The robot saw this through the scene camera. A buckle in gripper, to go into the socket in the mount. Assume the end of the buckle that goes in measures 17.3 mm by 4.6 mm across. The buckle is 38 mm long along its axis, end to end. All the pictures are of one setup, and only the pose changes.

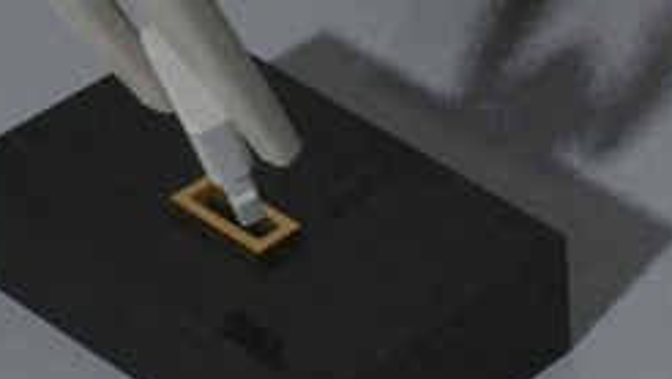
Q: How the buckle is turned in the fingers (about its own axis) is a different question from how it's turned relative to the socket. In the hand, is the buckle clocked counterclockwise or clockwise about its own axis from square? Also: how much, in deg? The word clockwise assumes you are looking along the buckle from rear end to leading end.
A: Clockwise, 28°
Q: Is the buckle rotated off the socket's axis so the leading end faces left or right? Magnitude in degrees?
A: Right, 8°
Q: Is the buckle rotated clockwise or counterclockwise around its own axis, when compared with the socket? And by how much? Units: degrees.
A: Clockwise, 22°
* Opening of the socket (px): (234, 211)
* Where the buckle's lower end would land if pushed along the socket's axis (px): (244, 245)
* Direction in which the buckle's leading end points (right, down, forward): [0.04, 0.32, 0.95]

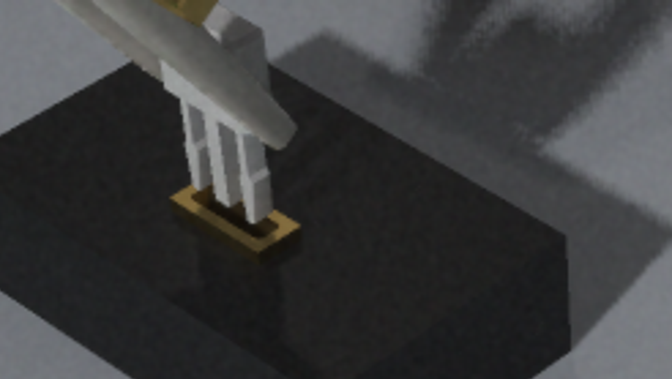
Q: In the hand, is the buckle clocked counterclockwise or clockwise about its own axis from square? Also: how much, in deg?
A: 0°
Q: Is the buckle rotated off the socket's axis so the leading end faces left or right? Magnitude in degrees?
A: 0°
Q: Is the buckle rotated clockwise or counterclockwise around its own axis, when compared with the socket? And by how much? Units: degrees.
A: 0°
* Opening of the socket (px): (234, 211)
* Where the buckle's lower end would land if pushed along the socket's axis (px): (234, 211)
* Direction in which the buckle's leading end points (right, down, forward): [-0.01, 0.69, 0.72]

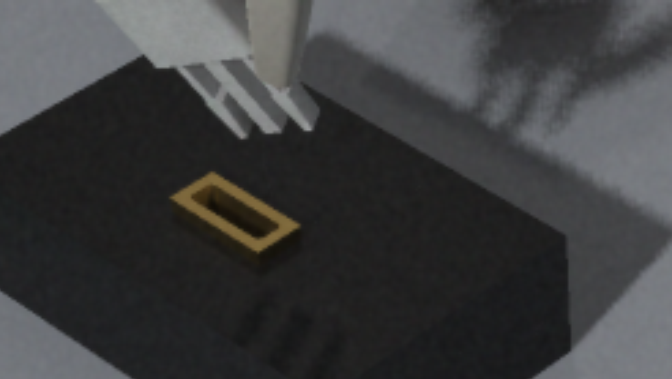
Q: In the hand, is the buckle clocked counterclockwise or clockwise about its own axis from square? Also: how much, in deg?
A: Counterclockwise, 16°
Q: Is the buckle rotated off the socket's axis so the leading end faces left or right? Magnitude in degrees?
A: Right, 28°
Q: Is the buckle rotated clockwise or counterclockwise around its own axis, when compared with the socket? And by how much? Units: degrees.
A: Counterclockwise, 23°
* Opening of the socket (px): (234, 211)
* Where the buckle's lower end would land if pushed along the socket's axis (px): (291, 212)
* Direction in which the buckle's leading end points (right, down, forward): [0.43, 0.49, 0.75]

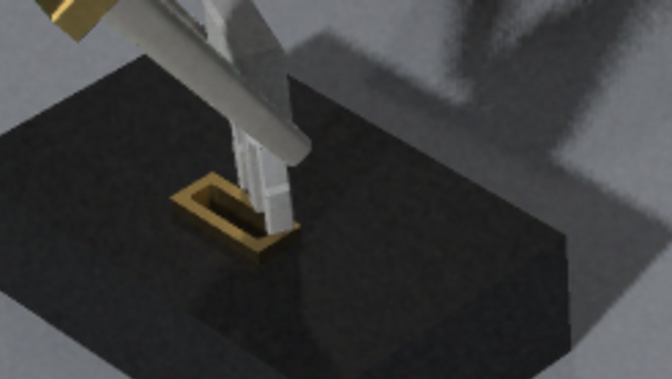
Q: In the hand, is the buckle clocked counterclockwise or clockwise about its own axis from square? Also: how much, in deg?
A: Clockwise, 7°
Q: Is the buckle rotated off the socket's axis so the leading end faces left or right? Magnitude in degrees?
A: 0°
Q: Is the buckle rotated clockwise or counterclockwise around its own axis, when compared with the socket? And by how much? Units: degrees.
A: Clockwise, 22°
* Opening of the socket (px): (234, 211)
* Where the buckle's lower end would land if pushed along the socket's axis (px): (267, 206)
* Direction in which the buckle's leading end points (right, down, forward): [-0.01, 0.69, 0.72]

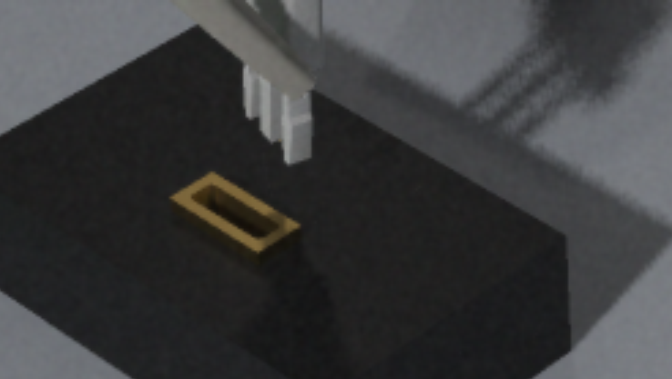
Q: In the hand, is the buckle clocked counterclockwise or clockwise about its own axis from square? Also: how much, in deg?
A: Counterclockwise, 14°
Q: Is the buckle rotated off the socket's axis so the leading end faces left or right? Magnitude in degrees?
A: Left, 5°
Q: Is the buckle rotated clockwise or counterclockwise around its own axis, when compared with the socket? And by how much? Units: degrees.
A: Clockwise, 14°
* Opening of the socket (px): (234, 211)
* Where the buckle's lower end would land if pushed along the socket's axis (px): (285, 188)
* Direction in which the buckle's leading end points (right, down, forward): [-0.10, 0.66, 0.74]

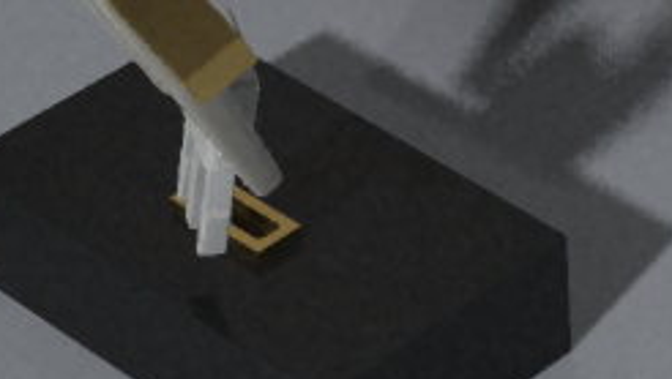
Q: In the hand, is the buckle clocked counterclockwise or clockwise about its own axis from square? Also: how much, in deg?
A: Clockwise, 18°
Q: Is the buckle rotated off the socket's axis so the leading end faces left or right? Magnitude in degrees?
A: Left, 12°
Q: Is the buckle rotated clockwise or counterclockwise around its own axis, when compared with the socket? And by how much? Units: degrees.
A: Clockwise, 28°
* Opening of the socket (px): (234, 211)
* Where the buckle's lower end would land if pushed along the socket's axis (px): (206, 260)
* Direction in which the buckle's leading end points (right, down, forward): [-0.23, 0.65, 0.72]

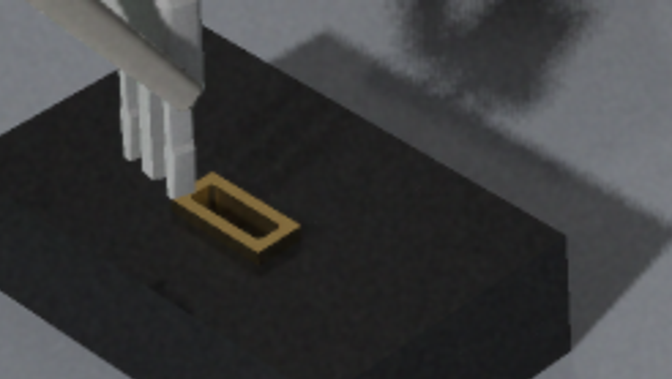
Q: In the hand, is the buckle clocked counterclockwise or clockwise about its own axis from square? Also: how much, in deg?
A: Counterclockwise, 11°
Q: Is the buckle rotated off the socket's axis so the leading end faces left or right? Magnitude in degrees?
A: Left, 5°
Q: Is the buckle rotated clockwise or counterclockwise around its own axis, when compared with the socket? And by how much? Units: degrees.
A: Clockwise, 9°
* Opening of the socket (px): (234, 211)
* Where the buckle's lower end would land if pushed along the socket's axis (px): (169, 231)
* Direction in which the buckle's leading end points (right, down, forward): [-0.09, 0.75, 0.66]

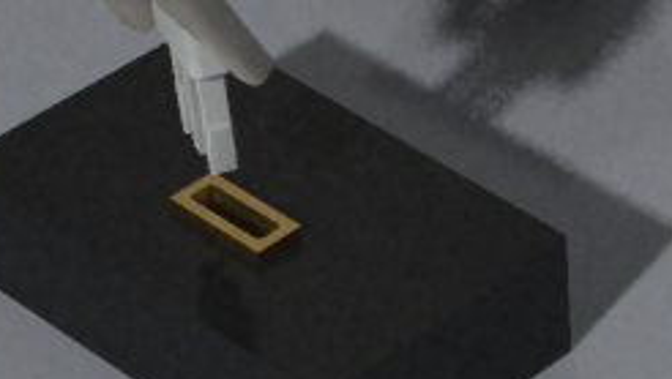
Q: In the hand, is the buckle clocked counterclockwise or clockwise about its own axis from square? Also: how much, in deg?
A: Clockwise, 25°
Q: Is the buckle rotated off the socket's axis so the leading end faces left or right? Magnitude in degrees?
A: Right, 1°
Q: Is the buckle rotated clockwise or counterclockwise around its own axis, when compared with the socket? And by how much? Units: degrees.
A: Clockwise, 22°
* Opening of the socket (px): (234, 211)
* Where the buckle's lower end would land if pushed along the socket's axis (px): (219, 208)
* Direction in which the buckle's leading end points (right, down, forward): [0.01, 0.73, 0.69]
